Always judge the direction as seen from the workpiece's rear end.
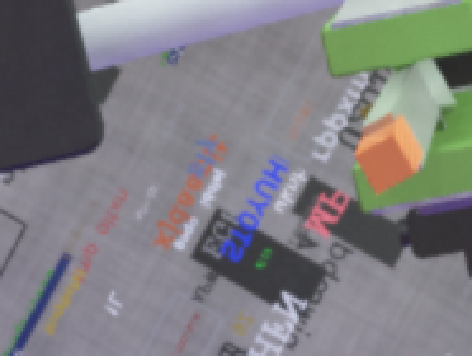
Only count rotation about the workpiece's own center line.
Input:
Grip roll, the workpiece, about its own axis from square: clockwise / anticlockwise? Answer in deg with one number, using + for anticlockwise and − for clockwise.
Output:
-17.4
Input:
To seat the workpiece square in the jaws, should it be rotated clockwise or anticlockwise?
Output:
anticlockwise
